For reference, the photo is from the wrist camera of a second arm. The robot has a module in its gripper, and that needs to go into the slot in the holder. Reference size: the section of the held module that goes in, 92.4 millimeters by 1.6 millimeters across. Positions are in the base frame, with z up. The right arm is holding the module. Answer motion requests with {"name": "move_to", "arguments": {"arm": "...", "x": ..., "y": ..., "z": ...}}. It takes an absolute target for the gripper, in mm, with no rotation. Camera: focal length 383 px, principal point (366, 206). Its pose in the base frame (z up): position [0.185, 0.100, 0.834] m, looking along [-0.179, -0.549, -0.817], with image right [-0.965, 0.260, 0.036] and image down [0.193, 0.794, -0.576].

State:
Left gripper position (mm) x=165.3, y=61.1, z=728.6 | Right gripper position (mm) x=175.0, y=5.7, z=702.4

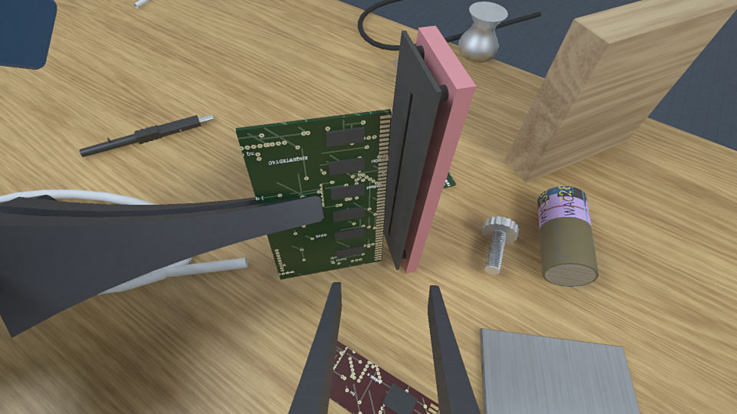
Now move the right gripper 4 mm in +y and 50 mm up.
{"name": "move_to", "arguments": {"arm": "right", "x": 175.0, "y": 9.7, "z": 752.4}}
